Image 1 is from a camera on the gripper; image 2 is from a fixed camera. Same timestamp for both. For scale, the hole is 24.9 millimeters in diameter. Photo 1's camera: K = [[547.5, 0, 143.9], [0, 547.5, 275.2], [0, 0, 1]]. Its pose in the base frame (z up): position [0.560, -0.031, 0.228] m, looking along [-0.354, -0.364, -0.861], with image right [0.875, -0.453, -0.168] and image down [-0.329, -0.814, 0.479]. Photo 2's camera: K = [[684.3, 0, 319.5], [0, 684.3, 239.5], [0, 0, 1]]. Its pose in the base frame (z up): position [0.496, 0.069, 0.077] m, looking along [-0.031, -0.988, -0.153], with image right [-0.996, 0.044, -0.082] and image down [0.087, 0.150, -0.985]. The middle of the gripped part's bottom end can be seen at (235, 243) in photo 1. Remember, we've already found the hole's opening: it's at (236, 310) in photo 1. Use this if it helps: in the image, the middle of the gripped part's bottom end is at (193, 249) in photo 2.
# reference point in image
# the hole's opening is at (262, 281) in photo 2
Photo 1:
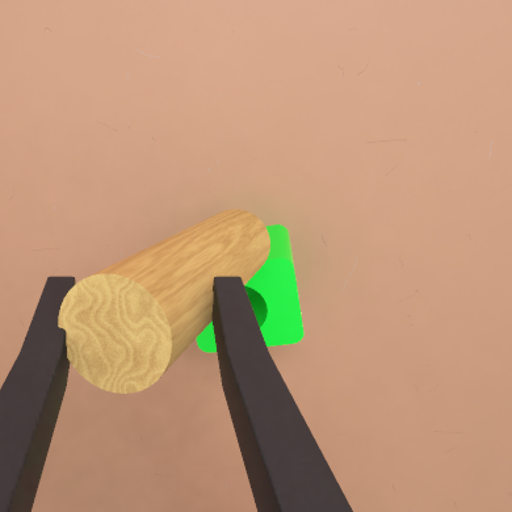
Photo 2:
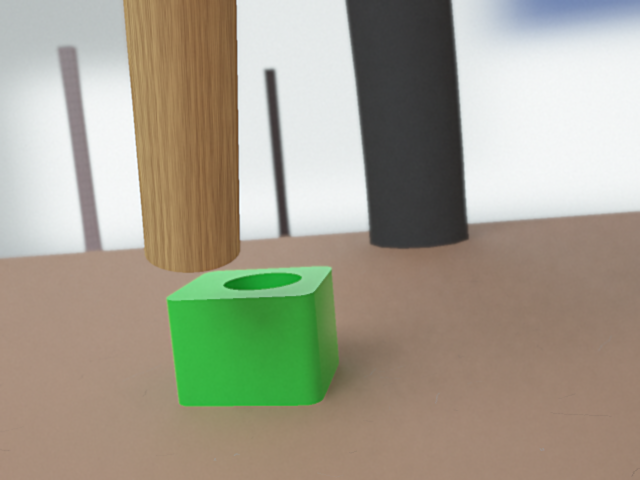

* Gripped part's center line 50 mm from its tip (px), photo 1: (190, 276)
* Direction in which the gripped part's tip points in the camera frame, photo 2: [-0.04, 0.89, 0.45]
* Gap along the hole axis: 17.5 mm

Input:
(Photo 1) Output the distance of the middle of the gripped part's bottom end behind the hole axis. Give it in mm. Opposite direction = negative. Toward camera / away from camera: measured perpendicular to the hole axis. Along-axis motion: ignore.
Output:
-39.1

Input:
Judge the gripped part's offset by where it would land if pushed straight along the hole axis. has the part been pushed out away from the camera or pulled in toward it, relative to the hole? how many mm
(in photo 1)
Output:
pulled in toward the camera, 39.1 mm
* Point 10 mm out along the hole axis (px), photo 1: (236, 324)
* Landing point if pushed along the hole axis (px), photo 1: (236, 223)
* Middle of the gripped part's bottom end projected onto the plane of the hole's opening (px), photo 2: (200, 314)
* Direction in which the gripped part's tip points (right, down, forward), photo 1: [0.39, -0.23, 0.89]

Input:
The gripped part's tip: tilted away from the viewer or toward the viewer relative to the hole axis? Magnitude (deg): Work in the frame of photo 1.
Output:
Away, 14°

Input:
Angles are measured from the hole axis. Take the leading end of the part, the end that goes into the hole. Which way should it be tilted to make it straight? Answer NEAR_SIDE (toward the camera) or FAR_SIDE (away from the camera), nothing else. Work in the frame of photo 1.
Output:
NEAR_SIDE
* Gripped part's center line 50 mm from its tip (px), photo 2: (183, 53)
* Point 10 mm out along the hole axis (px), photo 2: (259, 249)
